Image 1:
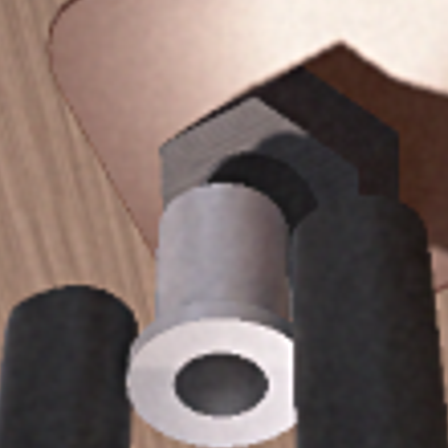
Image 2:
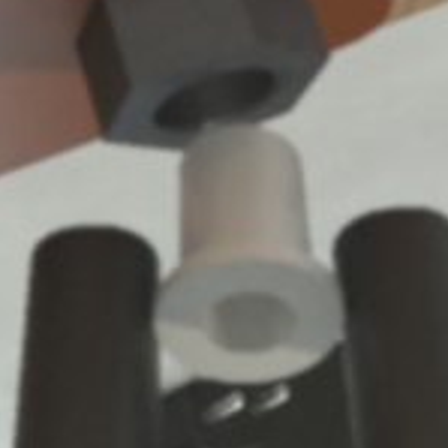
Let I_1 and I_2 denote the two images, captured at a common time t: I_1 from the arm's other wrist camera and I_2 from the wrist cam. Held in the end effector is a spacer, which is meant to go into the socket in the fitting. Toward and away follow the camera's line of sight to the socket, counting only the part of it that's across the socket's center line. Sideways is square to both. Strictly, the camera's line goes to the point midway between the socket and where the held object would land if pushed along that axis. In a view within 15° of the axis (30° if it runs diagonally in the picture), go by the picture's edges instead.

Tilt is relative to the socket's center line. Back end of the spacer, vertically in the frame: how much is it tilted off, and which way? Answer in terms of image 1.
31.5°, down

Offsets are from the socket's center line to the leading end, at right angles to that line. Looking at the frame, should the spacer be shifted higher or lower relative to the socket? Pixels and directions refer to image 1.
Lower

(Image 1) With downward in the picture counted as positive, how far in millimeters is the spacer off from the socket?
-1 mm

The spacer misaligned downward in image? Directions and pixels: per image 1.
No

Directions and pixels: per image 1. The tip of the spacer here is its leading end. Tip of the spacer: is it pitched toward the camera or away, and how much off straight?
Away, 2.0°

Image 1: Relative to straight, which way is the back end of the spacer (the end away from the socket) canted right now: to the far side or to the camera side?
Camera side
